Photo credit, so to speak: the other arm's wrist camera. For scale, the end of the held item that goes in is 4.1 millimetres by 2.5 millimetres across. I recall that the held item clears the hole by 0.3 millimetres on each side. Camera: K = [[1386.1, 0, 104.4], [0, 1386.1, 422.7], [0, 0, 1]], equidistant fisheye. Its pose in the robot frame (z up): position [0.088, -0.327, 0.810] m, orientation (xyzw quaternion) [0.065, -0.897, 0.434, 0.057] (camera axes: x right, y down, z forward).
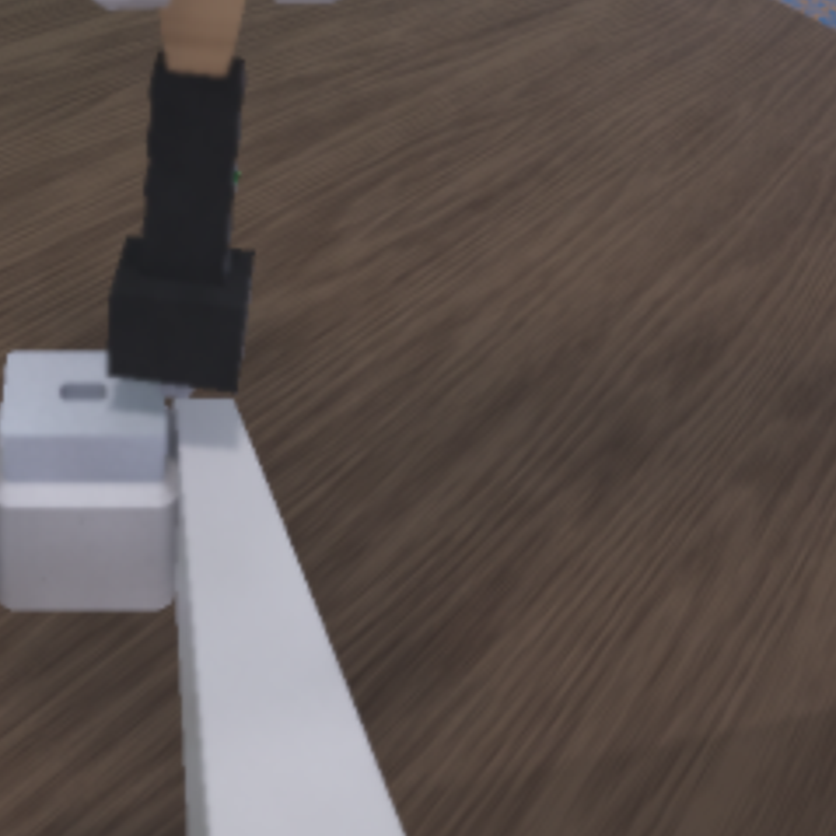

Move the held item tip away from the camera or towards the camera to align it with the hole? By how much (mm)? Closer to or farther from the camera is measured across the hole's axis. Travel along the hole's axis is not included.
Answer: Away, 0.2 mm
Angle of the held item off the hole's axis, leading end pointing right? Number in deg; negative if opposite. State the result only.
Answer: -2
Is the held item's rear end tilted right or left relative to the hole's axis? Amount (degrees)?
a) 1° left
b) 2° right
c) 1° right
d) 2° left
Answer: b
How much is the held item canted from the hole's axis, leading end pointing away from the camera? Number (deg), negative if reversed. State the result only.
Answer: 1
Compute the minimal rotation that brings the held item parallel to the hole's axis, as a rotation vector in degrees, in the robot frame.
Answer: [1, 2, 0]
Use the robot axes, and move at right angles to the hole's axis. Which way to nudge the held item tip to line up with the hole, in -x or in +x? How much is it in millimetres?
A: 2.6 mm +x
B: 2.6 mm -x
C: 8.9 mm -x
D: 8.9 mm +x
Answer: D
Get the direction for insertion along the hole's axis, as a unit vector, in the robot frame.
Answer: [-0.16, 0.01, -0.99]
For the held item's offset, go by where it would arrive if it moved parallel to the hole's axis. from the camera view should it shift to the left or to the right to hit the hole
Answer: to the left
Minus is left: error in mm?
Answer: 9.1 mm
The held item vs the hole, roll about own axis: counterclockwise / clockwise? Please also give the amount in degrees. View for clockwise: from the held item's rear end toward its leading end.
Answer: Can't tell exactly from this view: somewhere between 36° clockwise and 3° clockwise. A closer look or another angle would help.
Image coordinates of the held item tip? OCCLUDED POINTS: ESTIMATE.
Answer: (174, 392)
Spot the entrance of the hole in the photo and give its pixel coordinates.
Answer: (83, 391)
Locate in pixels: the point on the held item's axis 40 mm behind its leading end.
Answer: (203, 14)
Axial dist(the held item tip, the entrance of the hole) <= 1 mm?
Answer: Yes
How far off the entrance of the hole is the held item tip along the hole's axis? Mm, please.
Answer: 0.2 mm
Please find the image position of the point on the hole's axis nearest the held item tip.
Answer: (83, 390)
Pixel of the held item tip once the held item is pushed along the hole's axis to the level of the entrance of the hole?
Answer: (174, 394)
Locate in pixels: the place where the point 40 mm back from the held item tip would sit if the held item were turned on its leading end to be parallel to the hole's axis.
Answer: (187, 10)
